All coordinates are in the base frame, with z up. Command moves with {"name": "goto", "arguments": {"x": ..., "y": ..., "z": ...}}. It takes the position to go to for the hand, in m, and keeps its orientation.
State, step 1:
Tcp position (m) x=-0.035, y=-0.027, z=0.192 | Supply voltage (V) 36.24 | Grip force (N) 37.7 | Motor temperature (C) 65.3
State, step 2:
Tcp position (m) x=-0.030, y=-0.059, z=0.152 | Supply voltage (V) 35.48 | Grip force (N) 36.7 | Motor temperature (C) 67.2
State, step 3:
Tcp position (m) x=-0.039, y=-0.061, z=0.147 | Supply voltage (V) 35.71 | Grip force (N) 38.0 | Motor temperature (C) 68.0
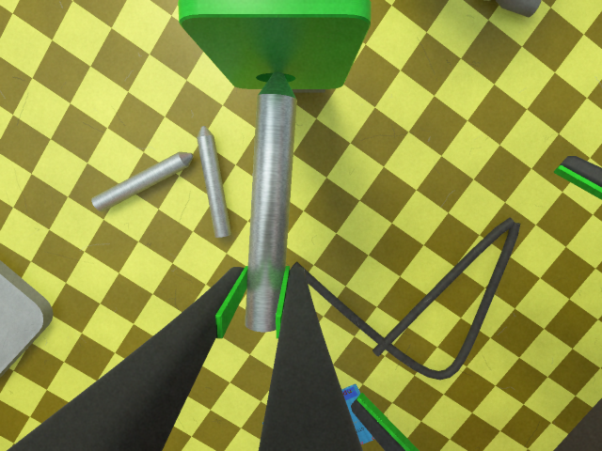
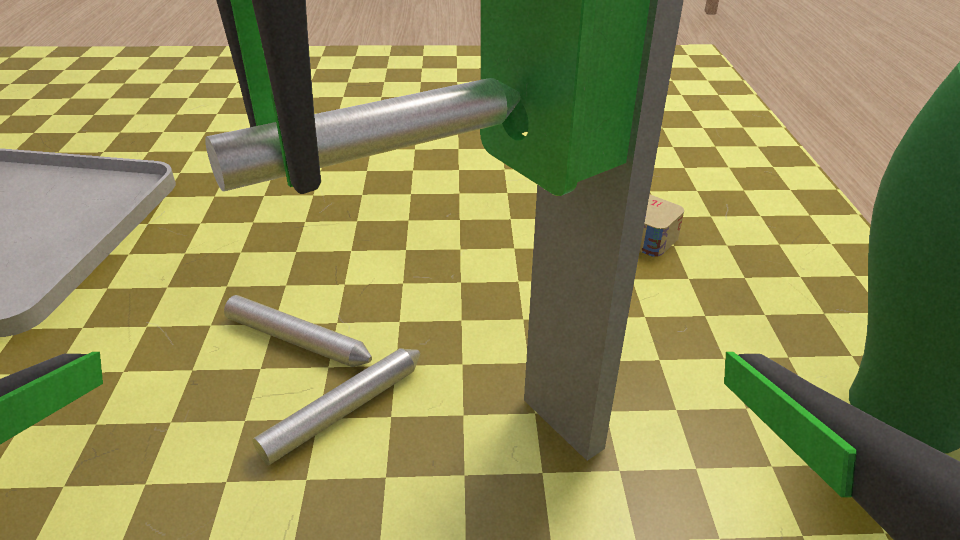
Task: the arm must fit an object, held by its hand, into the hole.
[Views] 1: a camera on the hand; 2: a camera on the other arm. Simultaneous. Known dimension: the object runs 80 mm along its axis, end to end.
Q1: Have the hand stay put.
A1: {"name": "goto", "arguments": {"x": -0.039, "y": -0.061, "z": 0.147}}

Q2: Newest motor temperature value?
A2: 68.0 C

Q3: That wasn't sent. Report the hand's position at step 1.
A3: x=-0.035, y=-0.027, z=0.192
